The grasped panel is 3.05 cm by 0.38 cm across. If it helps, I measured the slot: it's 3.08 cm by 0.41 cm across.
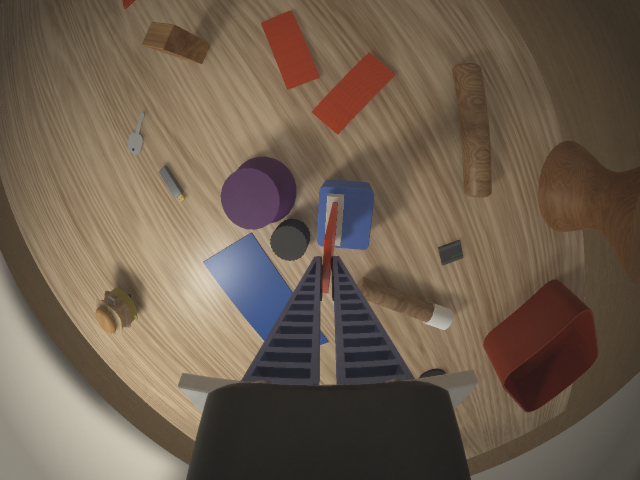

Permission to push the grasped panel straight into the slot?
Yes. It's lined up and straight, so push it straight in.

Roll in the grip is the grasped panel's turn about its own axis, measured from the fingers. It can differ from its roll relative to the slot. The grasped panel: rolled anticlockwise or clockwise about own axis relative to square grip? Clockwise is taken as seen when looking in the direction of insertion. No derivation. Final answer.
clockwise
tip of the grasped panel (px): (334, 221)
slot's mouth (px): (334, 221)
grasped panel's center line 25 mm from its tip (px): (332, 232)
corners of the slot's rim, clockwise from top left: (332, 201), (338, 202), (335, 240), (330, 240)
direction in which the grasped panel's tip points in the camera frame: [0.10, -0.37, 0.92]
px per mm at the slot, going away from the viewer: 1.2
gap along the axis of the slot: 0 mm
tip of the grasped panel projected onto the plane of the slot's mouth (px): (334, 221)
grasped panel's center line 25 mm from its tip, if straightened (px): (331, 232)
